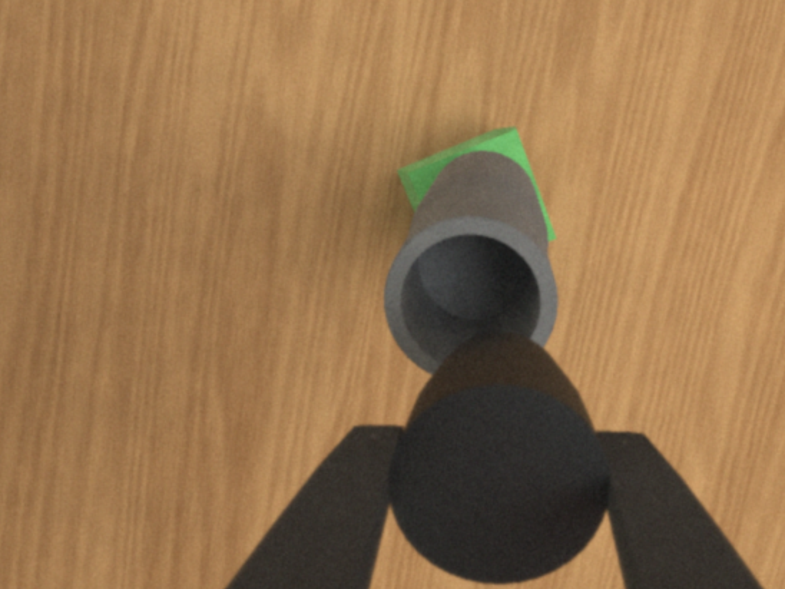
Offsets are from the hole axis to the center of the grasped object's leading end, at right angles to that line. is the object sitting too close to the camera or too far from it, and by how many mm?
too far from the camera, 9 mm
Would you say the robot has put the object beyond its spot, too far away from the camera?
Yes
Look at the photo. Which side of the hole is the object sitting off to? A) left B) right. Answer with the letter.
B
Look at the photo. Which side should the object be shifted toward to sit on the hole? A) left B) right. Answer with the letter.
A
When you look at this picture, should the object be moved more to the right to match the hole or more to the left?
left
